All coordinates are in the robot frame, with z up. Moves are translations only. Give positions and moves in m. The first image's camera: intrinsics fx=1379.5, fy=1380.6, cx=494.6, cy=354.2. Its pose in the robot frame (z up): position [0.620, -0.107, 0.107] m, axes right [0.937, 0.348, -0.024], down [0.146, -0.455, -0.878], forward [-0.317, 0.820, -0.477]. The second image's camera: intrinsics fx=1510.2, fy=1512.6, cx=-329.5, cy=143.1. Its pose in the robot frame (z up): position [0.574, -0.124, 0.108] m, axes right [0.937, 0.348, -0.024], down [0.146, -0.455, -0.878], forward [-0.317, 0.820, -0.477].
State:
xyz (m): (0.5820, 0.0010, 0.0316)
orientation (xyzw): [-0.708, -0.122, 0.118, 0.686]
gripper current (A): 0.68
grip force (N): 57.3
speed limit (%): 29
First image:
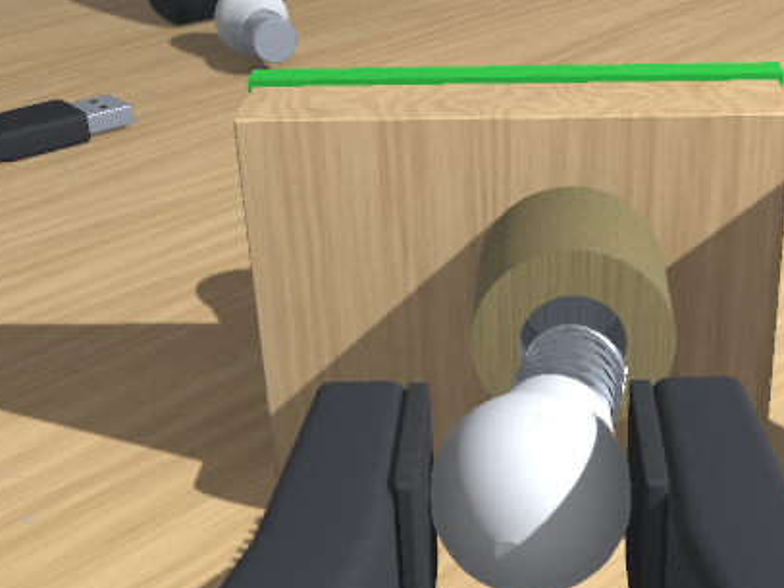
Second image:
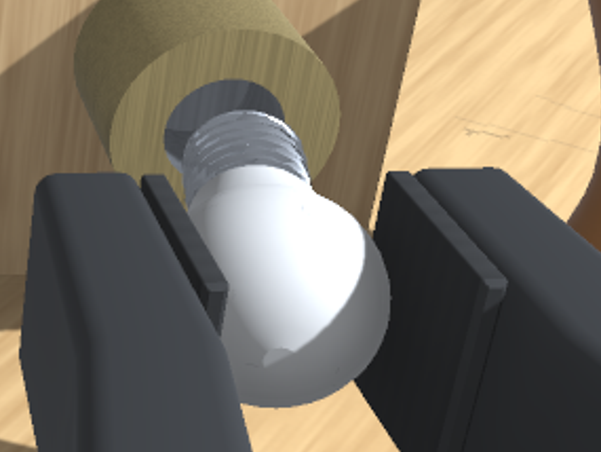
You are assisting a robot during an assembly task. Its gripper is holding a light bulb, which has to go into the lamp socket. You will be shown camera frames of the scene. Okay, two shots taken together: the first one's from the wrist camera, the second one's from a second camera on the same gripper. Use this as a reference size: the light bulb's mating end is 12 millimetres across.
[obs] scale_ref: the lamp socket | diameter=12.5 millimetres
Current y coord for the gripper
0.0010
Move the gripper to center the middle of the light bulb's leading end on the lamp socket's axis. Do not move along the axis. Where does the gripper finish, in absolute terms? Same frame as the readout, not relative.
(0.5818, 0.0009, 0.0317)
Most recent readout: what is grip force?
57.3 N
